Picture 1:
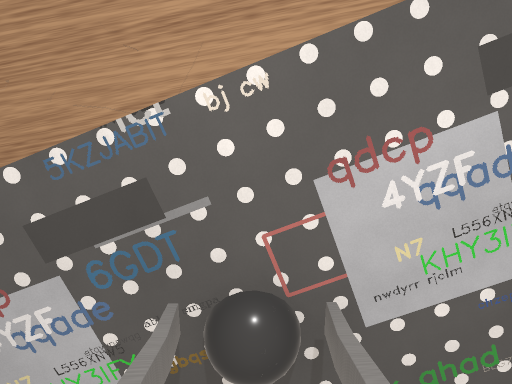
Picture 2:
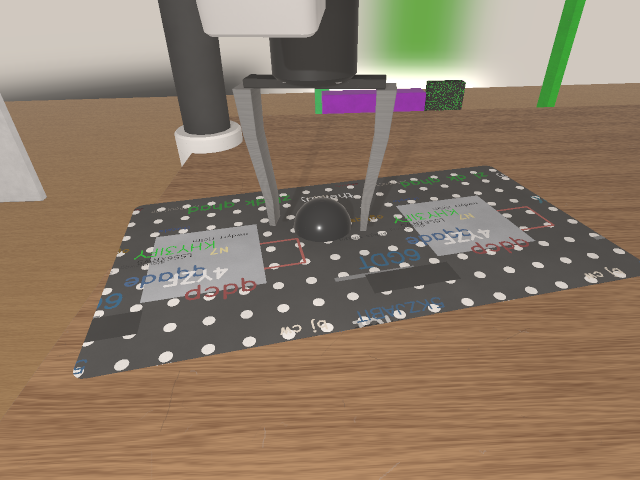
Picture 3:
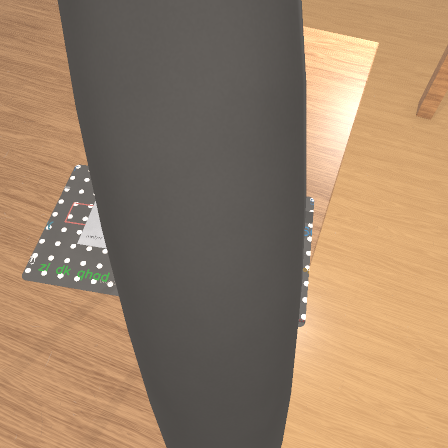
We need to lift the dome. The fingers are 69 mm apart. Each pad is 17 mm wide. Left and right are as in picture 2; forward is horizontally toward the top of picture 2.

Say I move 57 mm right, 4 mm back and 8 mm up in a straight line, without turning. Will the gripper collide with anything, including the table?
Yes
